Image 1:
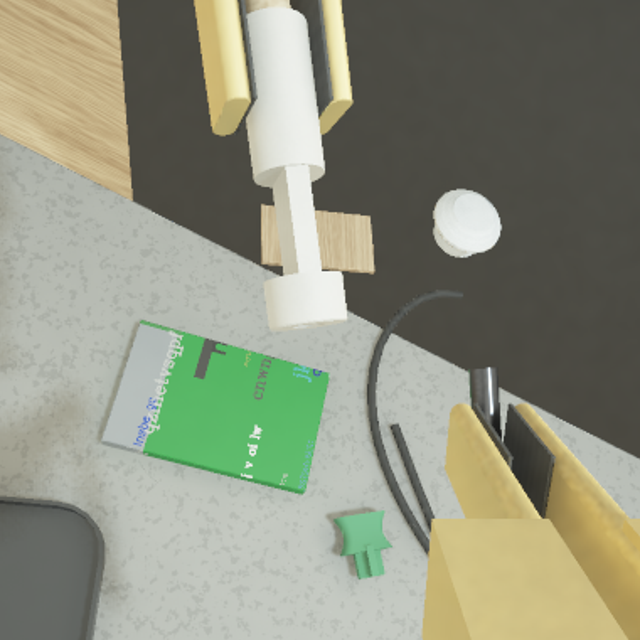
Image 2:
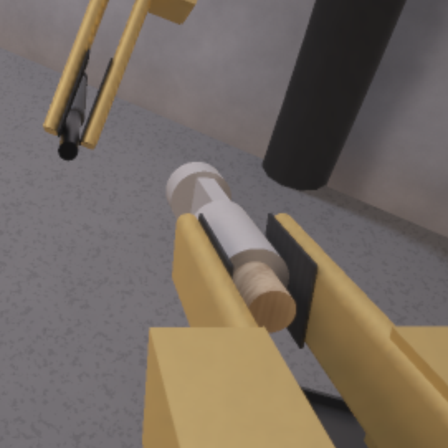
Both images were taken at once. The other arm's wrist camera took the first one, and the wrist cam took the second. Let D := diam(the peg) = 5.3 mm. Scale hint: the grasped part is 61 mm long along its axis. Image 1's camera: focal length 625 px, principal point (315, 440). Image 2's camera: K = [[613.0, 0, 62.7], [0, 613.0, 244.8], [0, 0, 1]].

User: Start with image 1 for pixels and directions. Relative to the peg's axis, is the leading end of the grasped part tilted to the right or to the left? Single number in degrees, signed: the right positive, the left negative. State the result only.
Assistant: +2
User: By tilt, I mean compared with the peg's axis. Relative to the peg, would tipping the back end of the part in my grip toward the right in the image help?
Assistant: Yes
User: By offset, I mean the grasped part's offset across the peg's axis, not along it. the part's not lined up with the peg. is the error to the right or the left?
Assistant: to the left
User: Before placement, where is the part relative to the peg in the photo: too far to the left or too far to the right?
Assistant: It's too far to the left.
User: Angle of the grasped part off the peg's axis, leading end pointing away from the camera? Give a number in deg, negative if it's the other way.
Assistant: +2
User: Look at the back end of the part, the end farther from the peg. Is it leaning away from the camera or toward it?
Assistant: Toward it
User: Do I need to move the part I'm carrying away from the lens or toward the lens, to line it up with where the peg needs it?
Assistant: I need to move it away from the lens.
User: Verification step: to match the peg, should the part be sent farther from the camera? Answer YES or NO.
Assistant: YES
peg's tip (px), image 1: (482, 368)
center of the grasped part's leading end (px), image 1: (308, 325)
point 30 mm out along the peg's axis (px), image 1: (472, 205)
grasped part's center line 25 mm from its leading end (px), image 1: (290, 182)
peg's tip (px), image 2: (68, 151)
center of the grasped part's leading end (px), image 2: (194, 189)
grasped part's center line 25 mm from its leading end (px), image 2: (217, 226)
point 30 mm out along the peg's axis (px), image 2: (62, 188)
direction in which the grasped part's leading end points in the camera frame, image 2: [0.00, -0.40, 0.92]
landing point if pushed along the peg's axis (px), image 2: (188, 176)
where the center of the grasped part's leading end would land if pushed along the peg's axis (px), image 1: (313, 383)
